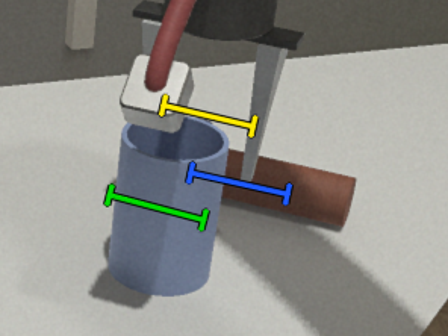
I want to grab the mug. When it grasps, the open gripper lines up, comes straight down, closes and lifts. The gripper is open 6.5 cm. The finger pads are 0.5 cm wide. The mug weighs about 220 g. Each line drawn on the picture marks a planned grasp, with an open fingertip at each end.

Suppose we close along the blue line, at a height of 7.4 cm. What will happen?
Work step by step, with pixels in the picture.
Open fingertips: [190, 172] and [287, 194]
Way in: clear.
The fingers overlap it by 2.8 cm from their tips.
Width at the pads: 0.7 cm
Once gripped, the pads press on it head-on.
Weight: about 220 g
Center of mass: [169, 208], 3.2 cm horizontally from the middle of where it's gripped
The pads can hold that.
Answer: It's held firmly, and lifts cleanly.
